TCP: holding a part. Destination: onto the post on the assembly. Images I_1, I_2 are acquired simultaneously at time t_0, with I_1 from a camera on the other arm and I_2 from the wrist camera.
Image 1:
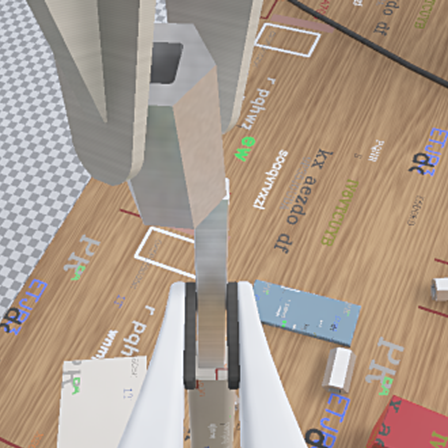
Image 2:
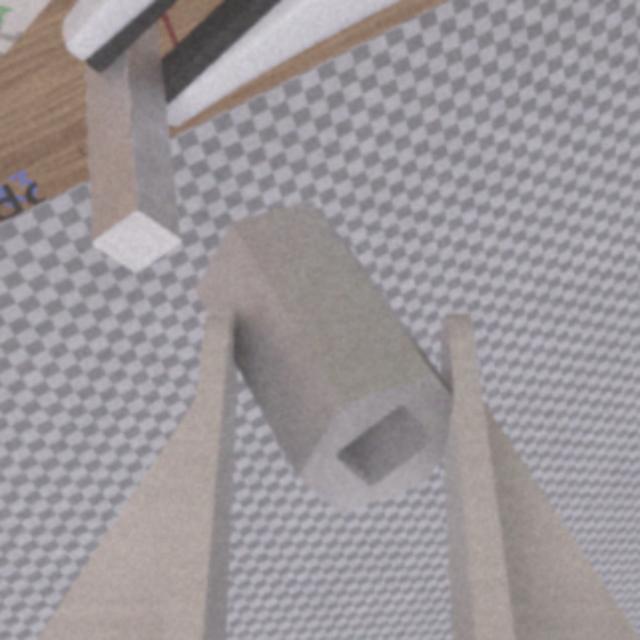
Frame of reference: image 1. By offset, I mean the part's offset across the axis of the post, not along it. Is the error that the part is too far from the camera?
No
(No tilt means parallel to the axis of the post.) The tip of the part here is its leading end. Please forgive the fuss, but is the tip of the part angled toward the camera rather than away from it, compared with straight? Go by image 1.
No
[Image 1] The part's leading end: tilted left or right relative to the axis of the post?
right
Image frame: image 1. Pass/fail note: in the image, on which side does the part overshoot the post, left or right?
Left
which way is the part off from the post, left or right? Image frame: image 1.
left
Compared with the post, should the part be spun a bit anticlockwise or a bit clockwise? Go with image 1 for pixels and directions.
anticlockwise
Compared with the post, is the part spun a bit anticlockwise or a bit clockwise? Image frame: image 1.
clockwise
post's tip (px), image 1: (211, 188)
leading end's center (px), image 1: (177, 192)
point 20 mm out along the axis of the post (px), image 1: (210, 79)
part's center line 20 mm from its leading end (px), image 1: (156, 90)
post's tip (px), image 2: (137, 242)
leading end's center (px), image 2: (272, 264)
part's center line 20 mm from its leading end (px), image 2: (363, 410)
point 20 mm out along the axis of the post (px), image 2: (149, 406)
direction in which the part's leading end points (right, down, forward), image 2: [-0.41, -0.61, 0.67]
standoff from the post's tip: 7.8 mm
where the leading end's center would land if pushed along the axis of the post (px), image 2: (262, 206)
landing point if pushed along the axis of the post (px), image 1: (179, 231)
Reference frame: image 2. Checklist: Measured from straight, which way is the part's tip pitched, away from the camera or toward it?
The tip is pitched 6° away from the camera.
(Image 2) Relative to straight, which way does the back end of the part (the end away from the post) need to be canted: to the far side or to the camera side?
Far side
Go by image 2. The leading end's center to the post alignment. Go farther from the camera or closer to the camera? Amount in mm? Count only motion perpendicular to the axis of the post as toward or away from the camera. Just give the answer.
farther, 3.0 mm
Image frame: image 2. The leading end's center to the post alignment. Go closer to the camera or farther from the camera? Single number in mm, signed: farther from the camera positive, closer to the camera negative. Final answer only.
3.0
